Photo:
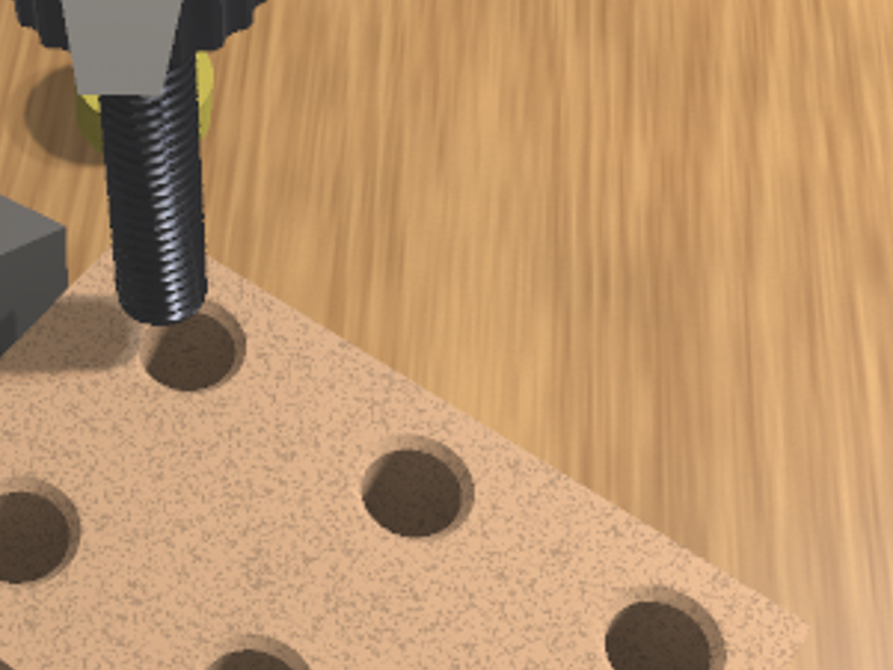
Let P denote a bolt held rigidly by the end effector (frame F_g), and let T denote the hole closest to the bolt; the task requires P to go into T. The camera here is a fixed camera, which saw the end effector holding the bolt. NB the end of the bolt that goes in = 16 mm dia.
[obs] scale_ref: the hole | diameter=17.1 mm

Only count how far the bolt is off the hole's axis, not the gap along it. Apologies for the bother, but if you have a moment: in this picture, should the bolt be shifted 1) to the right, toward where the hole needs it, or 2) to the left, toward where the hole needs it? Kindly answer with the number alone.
1
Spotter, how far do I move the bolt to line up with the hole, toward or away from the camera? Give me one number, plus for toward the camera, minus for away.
+4 mm
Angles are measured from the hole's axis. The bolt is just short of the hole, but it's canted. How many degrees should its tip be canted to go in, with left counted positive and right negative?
+5°
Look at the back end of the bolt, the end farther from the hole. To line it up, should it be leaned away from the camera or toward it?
Toward it
